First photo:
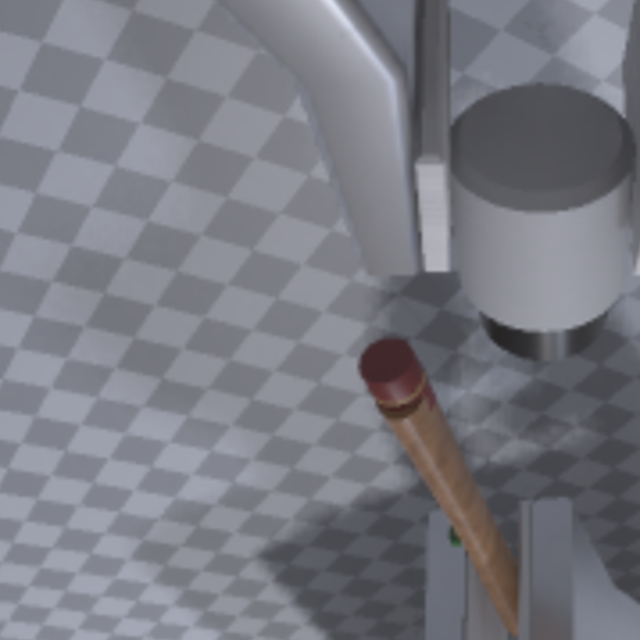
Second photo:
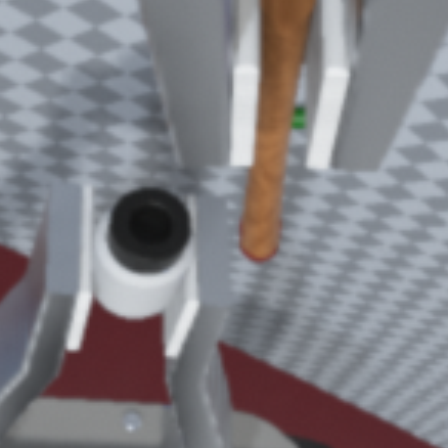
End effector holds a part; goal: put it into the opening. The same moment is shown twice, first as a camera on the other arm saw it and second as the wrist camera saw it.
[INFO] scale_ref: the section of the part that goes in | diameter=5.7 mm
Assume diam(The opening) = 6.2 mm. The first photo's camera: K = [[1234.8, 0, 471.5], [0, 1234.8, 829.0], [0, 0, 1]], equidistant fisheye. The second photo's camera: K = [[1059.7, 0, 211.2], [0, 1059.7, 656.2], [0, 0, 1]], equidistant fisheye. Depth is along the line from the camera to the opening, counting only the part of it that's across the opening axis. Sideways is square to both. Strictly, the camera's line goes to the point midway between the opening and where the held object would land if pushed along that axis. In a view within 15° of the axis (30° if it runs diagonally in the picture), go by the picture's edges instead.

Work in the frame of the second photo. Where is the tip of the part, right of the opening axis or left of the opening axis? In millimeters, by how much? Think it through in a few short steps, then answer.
Tip at [258, 244], opening at [151, 222]
Gap along the axis ≈ 2.7 mm
Pushed straight in, it lands at [254, 250]
Its miss has a component of 105.7 px right
Scale that way ≈ 6.96 px/mm
Offset = 105.7 / 6.96 = 15.2 mm
Final answer: Right, 15.2 mm

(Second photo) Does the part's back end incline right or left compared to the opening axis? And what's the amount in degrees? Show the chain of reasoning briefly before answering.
Tip at [258, 244]
50 mm back along its center line: [278, 64]
If it were straight, that would be at [367, 74]
The difference has a component of 84.9 px left
At about 10.17 px/mm, that's 84.9 / 10.17 = 8.3 mm
Its back end leans asin(8.3 / 50) = 10° that way, so its tip points right
Final answer: Left, 10°

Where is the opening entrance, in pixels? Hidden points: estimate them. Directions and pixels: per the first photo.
[543, 312]

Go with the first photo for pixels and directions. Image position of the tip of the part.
[385, 359]

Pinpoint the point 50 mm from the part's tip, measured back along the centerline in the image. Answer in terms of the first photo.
[498, 570]

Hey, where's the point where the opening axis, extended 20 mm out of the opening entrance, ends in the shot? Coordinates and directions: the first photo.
[544, 422]

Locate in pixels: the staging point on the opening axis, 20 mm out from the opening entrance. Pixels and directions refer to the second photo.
[170, 164]

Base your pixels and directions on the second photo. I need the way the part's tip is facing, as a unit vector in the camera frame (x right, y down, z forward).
[0.00, -0.01, 1.00]

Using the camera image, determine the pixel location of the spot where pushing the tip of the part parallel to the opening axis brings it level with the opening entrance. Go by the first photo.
[382, 343]
